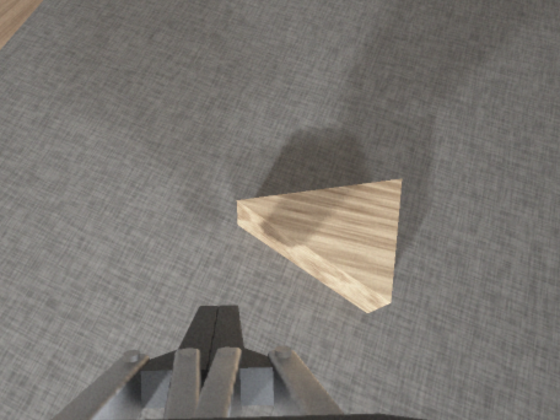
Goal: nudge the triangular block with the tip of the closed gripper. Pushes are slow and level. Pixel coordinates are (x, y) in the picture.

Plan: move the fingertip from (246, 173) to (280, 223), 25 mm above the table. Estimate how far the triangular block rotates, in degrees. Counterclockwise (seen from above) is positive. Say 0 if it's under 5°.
28
